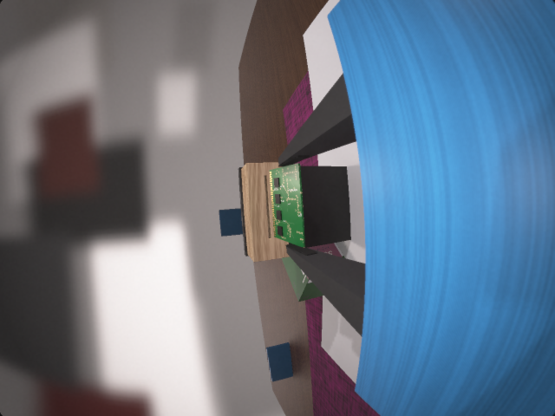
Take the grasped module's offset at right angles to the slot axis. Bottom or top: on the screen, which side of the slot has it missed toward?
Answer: top

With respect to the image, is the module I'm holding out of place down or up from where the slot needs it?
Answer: up

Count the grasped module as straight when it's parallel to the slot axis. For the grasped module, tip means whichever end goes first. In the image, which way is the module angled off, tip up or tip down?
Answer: Tip up

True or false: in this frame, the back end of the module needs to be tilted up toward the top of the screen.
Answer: True

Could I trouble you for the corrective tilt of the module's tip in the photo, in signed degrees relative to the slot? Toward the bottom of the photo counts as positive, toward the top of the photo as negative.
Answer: +2.3°

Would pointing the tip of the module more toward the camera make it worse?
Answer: Yes
